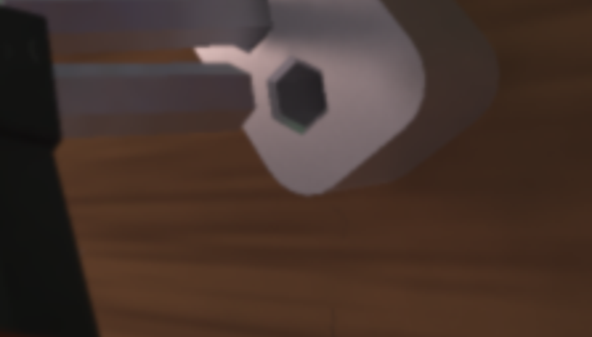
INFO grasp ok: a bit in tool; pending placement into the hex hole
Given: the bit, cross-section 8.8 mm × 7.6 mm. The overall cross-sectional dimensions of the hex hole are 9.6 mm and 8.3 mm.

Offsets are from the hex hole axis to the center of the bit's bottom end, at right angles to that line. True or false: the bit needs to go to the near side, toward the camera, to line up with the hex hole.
False
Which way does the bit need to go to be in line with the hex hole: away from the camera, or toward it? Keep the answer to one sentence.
It needs to go away from the camera.
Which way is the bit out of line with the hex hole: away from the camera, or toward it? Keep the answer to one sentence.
It is out of line toward the camera.
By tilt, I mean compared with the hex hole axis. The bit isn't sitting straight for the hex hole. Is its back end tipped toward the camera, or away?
Away
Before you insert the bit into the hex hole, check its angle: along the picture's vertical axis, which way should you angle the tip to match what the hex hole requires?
Up
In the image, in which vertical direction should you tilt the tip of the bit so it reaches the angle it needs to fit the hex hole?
Up
